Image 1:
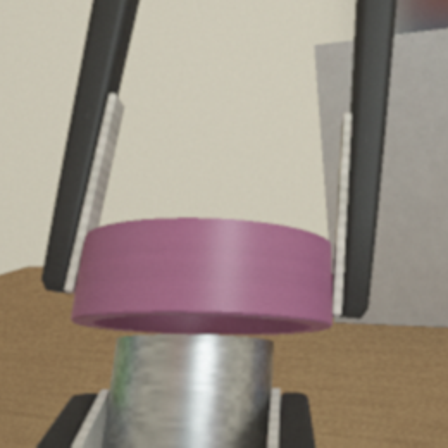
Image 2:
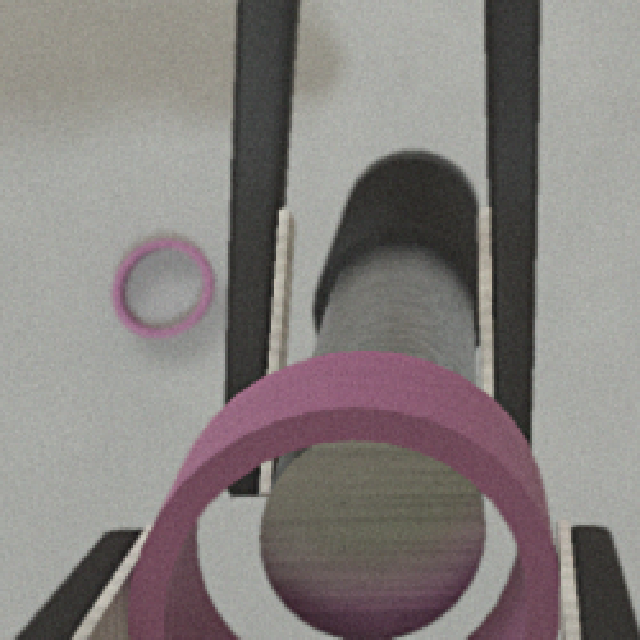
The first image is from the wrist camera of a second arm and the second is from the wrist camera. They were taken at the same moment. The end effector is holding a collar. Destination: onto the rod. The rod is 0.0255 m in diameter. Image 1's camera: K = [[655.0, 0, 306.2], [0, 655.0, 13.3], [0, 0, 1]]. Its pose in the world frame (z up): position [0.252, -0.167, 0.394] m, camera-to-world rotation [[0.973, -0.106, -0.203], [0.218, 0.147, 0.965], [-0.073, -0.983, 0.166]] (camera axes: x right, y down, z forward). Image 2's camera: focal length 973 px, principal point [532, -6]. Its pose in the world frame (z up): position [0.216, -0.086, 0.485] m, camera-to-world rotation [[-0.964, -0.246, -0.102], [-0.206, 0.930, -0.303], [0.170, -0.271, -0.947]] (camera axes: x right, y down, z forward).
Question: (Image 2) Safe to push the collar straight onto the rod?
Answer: Yes. It's lined up and straight, so push it straight on.
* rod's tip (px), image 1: [196, 340]
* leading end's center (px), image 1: [204, 326]
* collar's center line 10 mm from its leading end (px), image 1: [209, 261]
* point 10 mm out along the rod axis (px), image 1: [201, 275]
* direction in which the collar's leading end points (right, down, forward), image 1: [-0.01, 0.87, -0.50]
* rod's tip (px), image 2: [373, 535]
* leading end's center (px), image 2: [360, 532]
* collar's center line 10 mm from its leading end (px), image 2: [351, 594]
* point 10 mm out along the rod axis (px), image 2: [366, 596]
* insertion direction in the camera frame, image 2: [-0.09, -0.08, 0.99]
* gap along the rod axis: 2.0 mm
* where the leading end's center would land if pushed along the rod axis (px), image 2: [361, 521]
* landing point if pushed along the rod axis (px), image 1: [203, 339]
